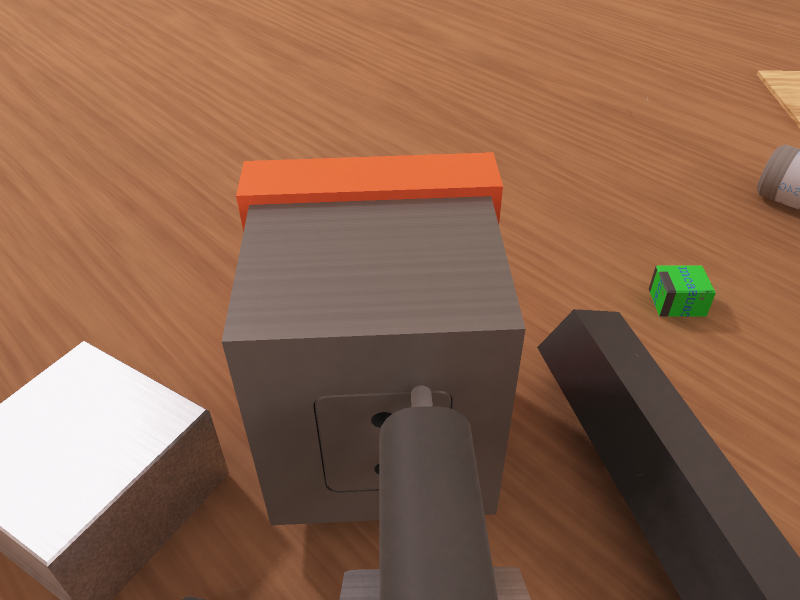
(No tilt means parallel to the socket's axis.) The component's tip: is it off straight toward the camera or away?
Away, by 9.8°.

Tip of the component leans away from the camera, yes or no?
Yes

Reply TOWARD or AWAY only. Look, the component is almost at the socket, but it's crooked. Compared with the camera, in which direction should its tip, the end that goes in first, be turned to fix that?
TOWARD

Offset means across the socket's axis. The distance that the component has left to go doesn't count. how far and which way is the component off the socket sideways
8.3 mm right

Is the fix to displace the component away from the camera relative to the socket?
Yes

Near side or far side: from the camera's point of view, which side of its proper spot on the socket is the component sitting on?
Near side
